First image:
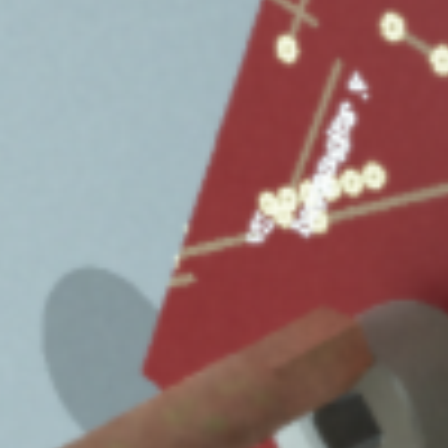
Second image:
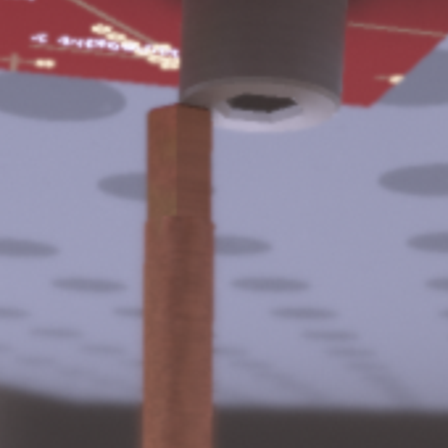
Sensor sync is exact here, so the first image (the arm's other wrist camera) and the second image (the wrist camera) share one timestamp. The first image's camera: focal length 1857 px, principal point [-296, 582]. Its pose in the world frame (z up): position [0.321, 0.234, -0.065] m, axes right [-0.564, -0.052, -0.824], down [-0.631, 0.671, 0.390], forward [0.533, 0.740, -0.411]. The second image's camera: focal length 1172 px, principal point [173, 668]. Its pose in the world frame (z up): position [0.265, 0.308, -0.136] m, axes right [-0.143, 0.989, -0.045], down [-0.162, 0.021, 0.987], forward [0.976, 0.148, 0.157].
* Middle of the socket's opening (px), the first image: [340, 429]
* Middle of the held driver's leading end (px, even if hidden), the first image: [340, 345]
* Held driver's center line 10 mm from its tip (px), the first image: [250, 396]
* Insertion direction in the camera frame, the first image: [0.82, -0.39, 0.41]
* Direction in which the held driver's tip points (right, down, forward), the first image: [0.81, -0.43, 0.40]
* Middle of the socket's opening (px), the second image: [258, 109]
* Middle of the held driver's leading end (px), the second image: [180, 113]
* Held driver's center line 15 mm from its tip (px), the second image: [178, 279]
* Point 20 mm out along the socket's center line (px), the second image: [247, 333]
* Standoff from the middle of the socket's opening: 0 mm
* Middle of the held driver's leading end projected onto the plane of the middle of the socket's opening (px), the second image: [180, 110]
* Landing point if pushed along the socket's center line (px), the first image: [343, 344]
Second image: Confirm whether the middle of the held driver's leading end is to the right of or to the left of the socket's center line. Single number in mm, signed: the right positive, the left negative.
-7
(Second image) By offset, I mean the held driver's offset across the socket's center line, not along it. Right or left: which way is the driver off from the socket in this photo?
It's off to the left.
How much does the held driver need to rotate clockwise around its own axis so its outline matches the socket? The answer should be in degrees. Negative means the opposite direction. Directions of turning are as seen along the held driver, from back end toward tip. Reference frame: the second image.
-15
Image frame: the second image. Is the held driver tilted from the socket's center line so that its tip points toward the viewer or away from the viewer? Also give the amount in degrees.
1° away
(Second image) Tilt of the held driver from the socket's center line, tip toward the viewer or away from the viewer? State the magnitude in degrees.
1° away
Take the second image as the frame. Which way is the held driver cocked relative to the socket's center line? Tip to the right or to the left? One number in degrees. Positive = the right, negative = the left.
-2
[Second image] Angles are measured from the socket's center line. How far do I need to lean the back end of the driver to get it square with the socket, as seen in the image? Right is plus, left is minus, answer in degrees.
-2°
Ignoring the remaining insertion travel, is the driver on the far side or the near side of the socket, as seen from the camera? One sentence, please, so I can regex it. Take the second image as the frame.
It is on the far side.
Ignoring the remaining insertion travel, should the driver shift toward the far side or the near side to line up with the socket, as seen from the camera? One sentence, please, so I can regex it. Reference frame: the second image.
It should shift toward the near side.
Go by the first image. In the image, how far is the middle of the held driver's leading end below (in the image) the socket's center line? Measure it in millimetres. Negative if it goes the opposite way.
-6
